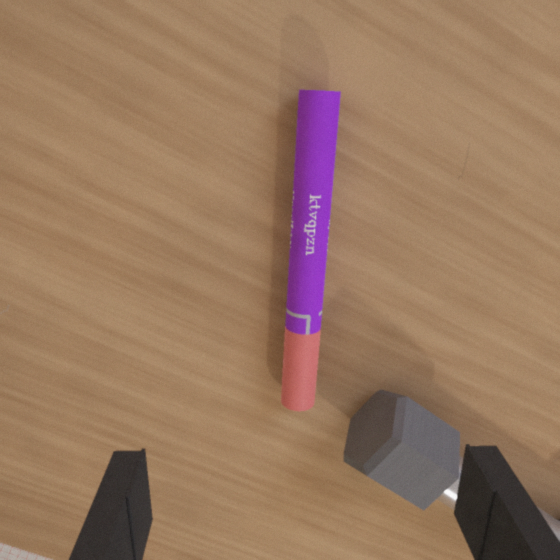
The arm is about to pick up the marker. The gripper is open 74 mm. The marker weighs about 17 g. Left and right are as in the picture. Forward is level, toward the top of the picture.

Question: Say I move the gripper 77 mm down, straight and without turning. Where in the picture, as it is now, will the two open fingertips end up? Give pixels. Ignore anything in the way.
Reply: [192, 334] and [385, 333]

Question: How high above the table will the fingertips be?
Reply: 40 mm

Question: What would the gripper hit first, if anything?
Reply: Nothing
